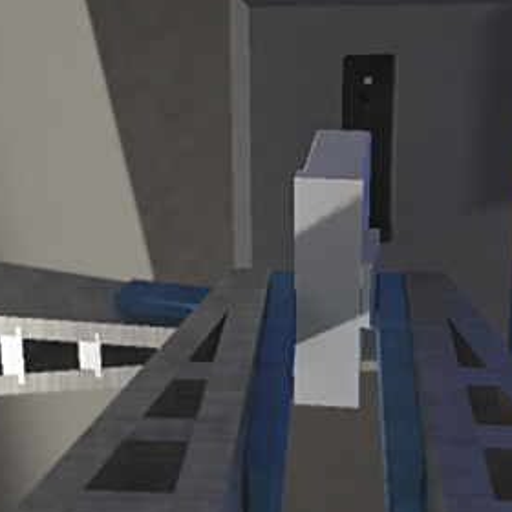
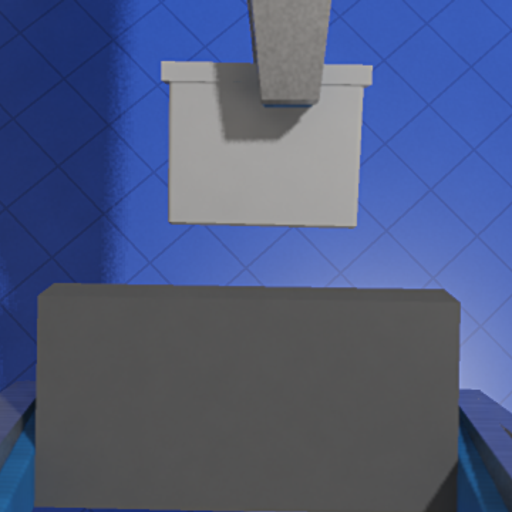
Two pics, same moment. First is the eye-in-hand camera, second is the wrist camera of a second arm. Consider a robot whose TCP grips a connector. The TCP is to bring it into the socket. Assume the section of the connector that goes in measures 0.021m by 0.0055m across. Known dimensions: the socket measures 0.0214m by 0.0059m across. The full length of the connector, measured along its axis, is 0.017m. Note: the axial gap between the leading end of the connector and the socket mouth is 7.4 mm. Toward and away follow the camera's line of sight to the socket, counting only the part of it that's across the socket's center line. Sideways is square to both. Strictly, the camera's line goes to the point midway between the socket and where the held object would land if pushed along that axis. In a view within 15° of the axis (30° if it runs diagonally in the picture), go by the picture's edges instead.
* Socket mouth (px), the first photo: [368, 151]
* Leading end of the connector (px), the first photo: [342, 226]
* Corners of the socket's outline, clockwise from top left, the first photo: [342, 54], [398, 53], [392, 243], [339, 244]
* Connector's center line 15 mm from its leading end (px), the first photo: [329, 285]
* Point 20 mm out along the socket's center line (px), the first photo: [397, 215]
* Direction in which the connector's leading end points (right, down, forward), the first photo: [0.12, -0.34, 0.93]
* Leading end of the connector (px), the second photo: [261, 224]
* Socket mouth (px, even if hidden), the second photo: [210, 291]
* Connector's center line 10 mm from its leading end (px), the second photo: [264, 134]
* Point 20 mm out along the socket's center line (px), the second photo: [213, 120]
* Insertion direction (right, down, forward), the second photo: [-0.02, 1.00, 0.01]
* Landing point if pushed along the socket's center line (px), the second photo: [260, 290]
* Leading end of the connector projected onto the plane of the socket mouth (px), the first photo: [334, 202]
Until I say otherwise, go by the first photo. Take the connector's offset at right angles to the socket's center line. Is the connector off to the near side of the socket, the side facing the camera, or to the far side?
far
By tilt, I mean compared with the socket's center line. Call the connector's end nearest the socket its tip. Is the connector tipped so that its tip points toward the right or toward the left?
Its tip points toward the right.
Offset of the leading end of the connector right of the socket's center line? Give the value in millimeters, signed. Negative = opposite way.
-5.4
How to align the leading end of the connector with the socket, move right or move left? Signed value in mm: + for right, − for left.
5.4
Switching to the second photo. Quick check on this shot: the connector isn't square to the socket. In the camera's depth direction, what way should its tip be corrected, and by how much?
Toward the camera, 11°
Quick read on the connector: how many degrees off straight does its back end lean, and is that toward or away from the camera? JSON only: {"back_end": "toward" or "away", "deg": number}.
{"back_end": "toward", "deg": 11}
